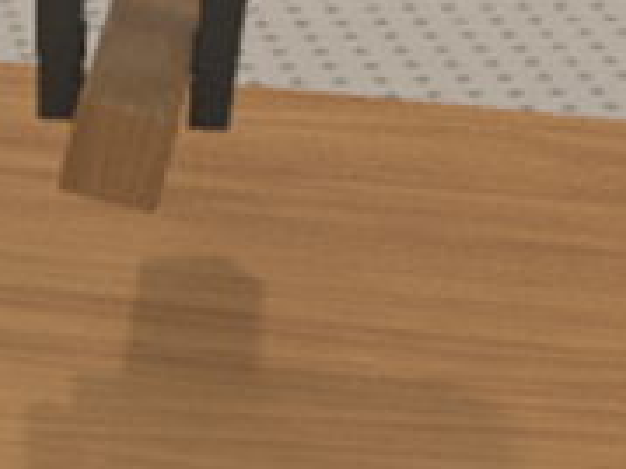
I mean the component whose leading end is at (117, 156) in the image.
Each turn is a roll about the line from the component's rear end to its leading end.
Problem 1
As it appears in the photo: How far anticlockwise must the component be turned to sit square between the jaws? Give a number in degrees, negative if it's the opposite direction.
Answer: 11
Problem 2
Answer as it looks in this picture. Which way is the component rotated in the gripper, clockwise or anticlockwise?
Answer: Clockwise
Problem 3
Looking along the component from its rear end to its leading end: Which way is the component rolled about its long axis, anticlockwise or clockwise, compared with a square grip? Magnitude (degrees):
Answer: 11° anticlockwise
